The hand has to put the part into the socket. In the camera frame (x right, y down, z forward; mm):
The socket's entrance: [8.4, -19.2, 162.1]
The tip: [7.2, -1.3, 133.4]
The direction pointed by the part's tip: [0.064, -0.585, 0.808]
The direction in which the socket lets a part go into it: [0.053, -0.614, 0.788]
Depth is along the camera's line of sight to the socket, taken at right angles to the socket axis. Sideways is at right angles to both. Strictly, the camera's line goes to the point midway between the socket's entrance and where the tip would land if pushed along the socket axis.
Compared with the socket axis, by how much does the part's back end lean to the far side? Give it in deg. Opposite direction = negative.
-2
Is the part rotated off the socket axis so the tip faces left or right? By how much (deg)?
1 degree right
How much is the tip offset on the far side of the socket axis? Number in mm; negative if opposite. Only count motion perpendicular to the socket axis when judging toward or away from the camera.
-3.6
